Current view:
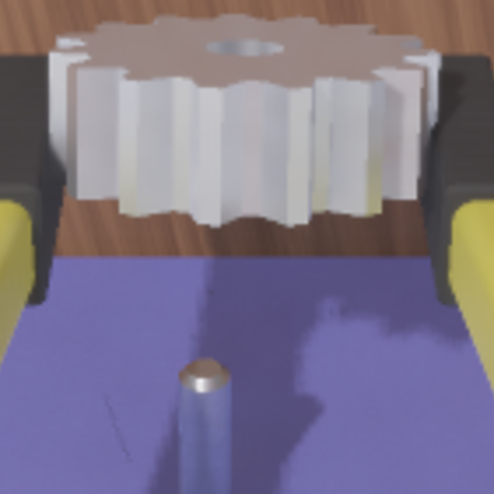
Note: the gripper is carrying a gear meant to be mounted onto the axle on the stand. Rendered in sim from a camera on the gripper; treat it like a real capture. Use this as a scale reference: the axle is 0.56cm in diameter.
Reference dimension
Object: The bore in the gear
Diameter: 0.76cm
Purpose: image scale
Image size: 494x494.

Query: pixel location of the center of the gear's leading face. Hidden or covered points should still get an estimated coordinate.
[242, 171]
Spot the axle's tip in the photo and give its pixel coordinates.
[204, 368]
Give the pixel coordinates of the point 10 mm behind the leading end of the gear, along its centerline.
[243, 70]
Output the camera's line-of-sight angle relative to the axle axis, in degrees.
54°
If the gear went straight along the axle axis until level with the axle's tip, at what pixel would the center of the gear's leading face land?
[242, 395]
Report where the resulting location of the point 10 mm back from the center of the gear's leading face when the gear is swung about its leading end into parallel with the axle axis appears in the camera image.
[242, 79]
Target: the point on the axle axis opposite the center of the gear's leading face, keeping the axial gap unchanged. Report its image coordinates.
[201, 146]
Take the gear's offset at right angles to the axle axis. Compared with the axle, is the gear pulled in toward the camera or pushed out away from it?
Pulled in
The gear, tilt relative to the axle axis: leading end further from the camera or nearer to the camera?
nearer
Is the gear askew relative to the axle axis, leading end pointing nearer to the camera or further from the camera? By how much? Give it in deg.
nearer, 15°
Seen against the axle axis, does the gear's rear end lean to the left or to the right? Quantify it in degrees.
right, 1°
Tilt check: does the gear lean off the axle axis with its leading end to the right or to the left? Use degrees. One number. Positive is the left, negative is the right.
+1
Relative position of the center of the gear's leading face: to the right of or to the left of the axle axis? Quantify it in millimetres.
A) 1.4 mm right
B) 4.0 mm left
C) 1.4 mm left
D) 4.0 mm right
D
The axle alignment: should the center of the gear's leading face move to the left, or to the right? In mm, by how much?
left, 4.0 mm
